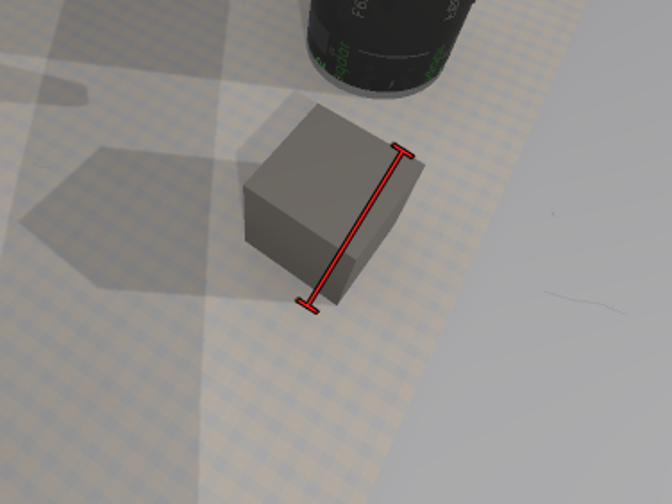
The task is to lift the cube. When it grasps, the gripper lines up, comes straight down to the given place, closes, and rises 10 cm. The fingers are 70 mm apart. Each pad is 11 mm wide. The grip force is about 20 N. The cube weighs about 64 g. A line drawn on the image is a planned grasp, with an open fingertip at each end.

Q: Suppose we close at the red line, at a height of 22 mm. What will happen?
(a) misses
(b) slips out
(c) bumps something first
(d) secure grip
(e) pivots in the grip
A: d
